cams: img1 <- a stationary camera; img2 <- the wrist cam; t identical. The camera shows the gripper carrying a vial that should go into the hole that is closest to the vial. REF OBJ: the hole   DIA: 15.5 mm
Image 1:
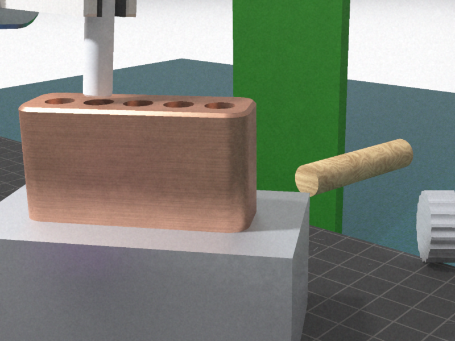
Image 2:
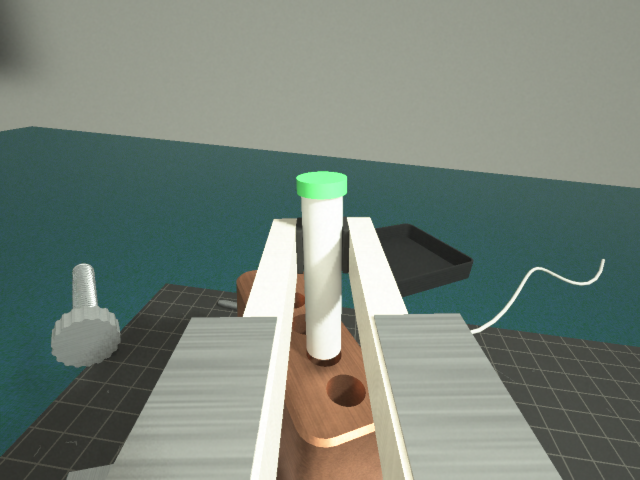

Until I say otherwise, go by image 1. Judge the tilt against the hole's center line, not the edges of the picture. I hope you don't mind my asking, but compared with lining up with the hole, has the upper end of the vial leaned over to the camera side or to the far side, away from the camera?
Far side

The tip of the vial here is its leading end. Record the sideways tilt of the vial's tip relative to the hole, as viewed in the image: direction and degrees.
Left, 5°

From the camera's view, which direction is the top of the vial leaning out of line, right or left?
Right

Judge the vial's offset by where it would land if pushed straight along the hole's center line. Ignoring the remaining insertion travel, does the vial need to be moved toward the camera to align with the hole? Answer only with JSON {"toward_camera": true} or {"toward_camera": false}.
{"toward_camera": true}
